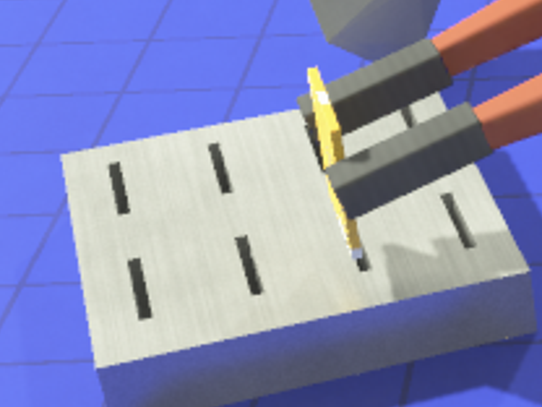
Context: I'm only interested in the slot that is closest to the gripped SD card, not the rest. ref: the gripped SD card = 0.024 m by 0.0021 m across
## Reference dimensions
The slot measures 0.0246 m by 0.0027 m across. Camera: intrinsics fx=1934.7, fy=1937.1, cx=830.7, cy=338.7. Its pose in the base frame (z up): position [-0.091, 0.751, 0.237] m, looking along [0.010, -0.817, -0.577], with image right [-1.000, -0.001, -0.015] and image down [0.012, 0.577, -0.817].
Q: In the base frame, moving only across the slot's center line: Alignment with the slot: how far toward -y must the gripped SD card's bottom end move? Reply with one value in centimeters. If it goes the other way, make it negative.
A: 0.67

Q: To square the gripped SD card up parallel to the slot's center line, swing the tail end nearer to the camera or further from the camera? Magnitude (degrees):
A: further, 6°

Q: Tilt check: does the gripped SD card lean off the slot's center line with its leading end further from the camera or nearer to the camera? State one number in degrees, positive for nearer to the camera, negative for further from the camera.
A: -6

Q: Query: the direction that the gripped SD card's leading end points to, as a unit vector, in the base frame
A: [0.04, -0.09, -0.99]

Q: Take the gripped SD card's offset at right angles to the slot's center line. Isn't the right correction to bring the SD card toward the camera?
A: No

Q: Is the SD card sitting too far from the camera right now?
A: No

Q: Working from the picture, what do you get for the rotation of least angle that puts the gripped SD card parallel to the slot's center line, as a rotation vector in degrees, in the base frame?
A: [5, 2, 0]

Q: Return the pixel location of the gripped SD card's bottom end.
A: [345, 226]

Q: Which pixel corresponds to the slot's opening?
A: [355, 242]

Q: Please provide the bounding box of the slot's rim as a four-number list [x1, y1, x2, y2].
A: [338, 213, 373, 272]

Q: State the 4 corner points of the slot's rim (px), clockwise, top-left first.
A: [338, 215], [350, 213], [373, 269], [360, 272]

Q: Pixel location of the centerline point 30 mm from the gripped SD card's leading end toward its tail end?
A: [324, 106]

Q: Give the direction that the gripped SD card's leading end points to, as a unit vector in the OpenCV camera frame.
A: [-0.02, 0.76, 0.65]

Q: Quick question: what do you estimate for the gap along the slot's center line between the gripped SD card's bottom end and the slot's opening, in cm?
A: 0.81 cm

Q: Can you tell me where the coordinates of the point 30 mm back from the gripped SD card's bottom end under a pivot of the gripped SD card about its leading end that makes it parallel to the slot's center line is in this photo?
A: [322, 99]

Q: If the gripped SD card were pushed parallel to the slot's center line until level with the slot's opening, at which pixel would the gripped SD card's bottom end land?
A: [352, 258]

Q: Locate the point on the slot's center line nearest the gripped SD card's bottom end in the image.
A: [349, 209]
